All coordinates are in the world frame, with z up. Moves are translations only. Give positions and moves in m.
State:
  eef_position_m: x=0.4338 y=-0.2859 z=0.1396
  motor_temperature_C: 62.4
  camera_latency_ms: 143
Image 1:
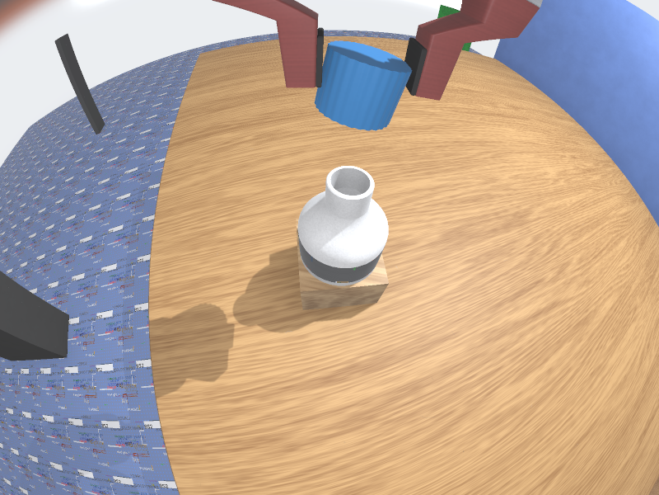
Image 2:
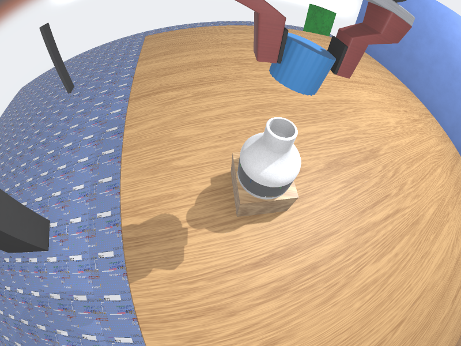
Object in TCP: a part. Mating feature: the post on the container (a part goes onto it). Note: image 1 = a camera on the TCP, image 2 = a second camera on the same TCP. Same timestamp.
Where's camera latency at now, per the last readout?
143 ms
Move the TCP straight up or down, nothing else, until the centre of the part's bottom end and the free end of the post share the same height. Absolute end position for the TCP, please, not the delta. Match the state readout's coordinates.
x=0.4338 y=-0.2859 z=0.1035
